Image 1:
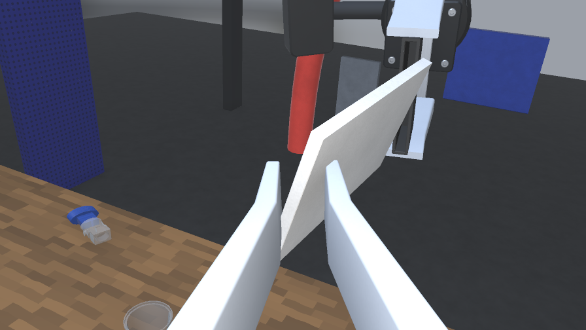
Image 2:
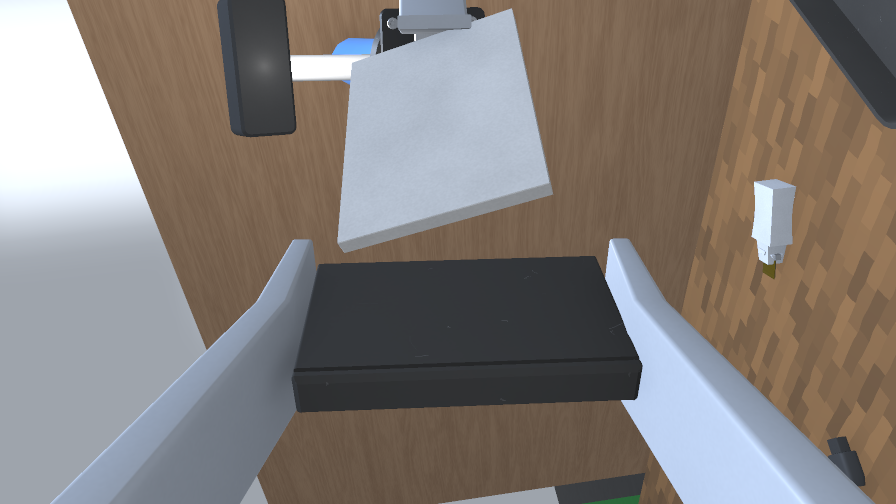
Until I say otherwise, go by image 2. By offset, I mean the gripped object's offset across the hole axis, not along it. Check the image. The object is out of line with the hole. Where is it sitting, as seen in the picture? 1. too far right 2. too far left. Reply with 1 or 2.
2
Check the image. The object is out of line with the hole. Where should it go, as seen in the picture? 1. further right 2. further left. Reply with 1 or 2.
1
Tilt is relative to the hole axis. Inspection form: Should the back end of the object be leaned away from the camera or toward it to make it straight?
The back end should be leaned 17° away from the camera.
